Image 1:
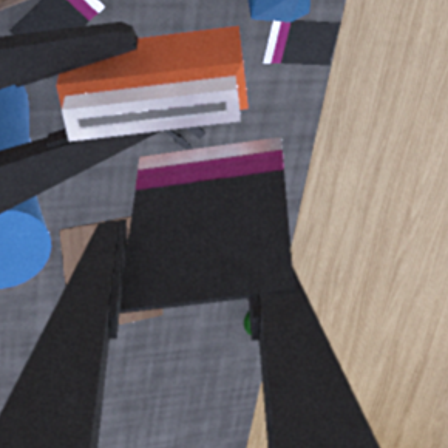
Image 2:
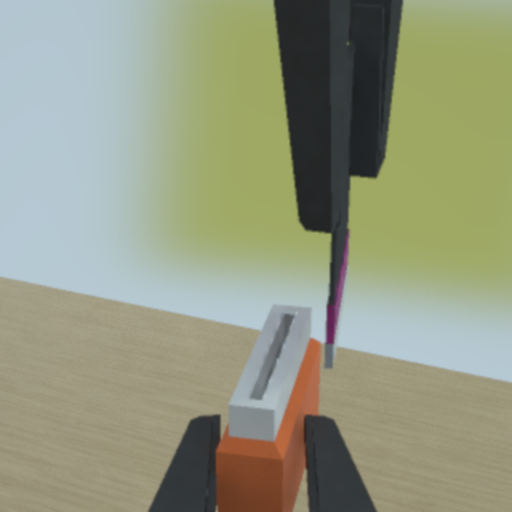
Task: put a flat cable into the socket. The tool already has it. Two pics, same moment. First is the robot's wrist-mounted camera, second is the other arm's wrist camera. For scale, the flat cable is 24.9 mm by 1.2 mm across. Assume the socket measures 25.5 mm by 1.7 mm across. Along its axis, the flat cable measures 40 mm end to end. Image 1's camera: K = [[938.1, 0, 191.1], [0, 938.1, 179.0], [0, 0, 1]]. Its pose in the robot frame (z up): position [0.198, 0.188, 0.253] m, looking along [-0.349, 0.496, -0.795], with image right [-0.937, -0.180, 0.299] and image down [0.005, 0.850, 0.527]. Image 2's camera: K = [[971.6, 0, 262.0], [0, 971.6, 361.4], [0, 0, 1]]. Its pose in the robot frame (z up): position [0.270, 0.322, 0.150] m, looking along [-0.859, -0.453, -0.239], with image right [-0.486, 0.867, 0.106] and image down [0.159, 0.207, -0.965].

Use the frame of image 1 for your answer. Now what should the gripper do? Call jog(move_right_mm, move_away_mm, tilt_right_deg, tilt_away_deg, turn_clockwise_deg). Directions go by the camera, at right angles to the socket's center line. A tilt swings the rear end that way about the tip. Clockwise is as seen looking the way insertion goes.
jog(-10.2, -6.3, 2, 0, 3)
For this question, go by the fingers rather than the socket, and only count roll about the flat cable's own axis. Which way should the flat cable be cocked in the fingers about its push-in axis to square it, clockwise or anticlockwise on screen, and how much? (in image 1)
clockwise, 11.5°
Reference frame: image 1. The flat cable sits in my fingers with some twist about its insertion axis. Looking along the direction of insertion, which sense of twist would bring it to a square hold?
Clockwise
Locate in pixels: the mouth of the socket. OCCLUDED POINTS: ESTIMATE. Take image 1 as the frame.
(151, 115)
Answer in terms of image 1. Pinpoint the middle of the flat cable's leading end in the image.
(210, 150)
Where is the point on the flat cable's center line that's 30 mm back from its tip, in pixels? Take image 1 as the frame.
(206, 257)
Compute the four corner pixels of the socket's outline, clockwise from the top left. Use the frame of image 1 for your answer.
(77, 120), (225, 102), (226, 111), (79, 128)
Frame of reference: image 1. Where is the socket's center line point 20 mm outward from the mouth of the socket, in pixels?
(147, 180)
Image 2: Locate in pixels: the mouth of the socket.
(273, 351)
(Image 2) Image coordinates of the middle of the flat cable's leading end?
(336, 324)
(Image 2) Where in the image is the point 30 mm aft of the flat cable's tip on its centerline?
(344, 129)
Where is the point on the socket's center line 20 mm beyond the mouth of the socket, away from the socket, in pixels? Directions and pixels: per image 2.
(275, 221)
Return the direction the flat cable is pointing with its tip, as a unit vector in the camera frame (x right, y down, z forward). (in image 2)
[0.00, 0.85, 0.53]
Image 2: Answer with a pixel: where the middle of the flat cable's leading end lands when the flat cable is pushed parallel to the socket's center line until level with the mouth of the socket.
(336, 327)
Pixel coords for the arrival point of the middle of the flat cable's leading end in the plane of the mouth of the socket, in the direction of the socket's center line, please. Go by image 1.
(210, 148)
